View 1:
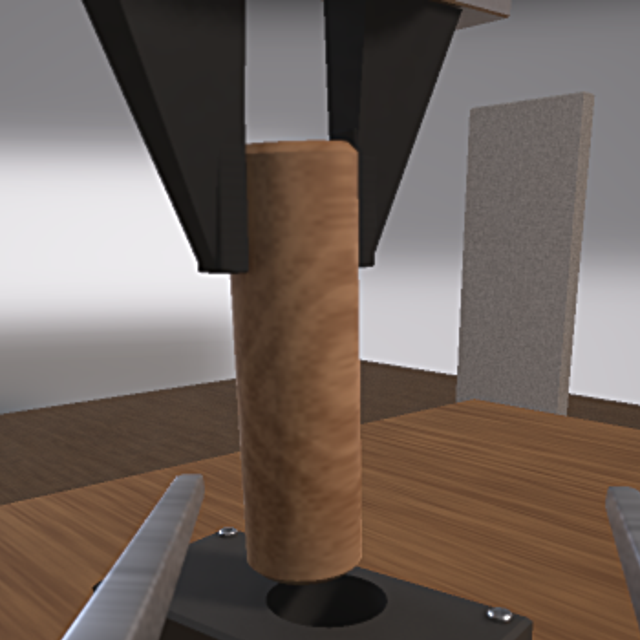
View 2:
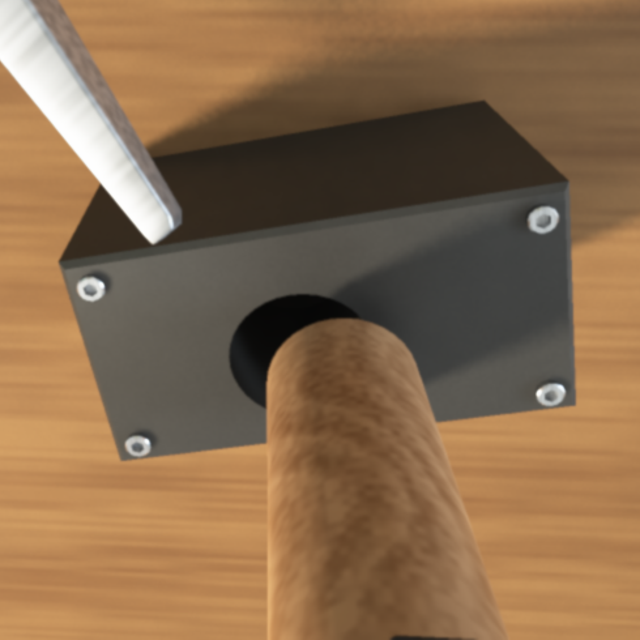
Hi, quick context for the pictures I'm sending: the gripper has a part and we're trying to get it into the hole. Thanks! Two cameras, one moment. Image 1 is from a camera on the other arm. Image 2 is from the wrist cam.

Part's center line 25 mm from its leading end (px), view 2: (357, 474)
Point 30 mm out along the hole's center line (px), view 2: (312, 472)
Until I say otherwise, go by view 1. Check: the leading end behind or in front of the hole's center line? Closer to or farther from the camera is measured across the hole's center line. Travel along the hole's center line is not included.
Behind
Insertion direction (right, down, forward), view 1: [0.01, 0.96, 0.28]
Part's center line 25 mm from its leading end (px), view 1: (301, 462)
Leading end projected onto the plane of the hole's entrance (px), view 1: (304, 589)
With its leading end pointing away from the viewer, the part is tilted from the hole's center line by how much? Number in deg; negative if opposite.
2
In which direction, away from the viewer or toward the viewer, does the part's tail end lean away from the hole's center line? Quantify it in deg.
Toward, 2°
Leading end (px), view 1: (304, 562)
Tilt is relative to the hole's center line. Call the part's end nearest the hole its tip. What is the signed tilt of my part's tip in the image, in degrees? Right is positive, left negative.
2°
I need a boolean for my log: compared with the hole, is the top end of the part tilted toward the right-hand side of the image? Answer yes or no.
no
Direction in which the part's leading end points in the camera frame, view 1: [0.03, 0.95, 0.31]
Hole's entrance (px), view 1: (326, 598)
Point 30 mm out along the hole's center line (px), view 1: (326, 476)
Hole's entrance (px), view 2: (302, 357)
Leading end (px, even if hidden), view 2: (341, 378)
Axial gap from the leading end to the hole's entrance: 7.2 mm
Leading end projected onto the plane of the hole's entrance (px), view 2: (337, 355)
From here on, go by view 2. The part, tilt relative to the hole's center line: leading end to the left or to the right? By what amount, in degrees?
0°
